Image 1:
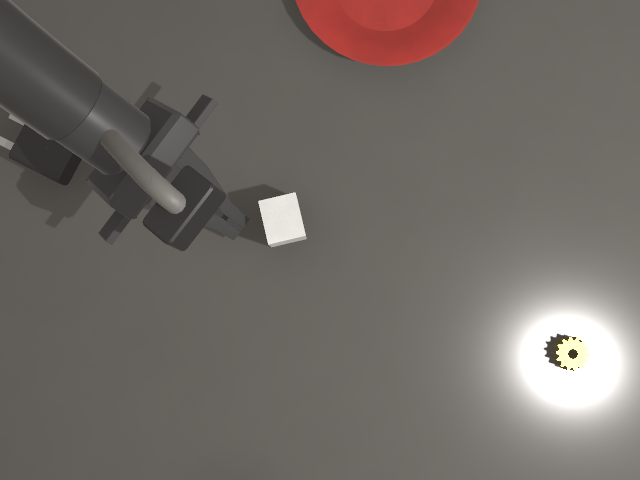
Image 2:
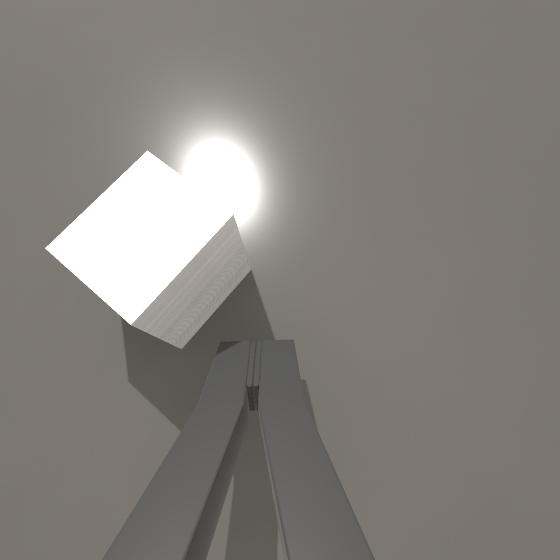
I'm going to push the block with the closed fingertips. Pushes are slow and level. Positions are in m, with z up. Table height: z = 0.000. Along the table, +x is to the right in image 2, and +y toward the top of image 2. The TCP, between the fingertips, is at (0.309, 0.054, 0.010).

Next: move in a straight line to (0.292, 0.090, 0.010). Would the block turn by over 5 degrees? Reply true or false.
true
